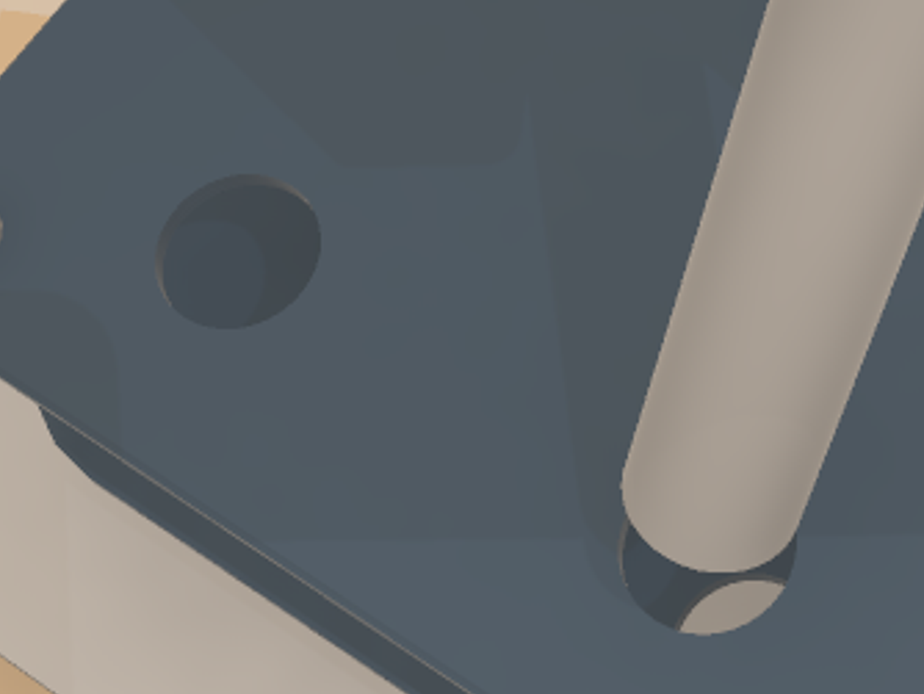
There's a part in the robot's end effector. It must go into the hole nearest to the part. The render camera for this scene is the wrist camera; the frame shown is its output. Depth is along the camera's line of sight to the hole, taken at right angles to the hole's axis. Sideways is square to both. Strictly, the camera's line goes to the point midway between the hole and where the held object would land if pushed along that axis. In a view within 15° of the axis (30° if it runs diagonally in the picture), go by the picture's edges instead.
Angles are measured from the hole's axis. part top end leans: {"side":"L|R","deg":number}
{"side":"R","deg":22.5}
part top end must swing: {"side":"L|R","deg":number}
{"side":"L","deg":22.5}
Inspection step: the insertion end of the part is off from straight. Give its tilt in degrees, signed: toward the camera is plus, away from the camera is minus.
9.4°
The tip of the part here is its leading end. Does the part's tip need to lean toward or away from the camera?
It needs to lean away from the camera.
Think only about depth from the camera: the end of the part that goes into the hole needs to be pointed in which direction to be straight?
Away from the camera
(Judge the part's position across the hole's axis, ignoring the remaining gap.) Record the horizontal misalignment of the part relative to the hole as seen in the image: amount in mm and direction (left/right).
1 mm right
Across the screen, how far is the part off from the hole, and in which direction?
1 mm to the right
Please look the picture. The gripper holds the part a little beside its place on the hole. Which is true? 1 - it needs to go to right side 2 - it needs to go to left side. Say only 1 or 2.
2
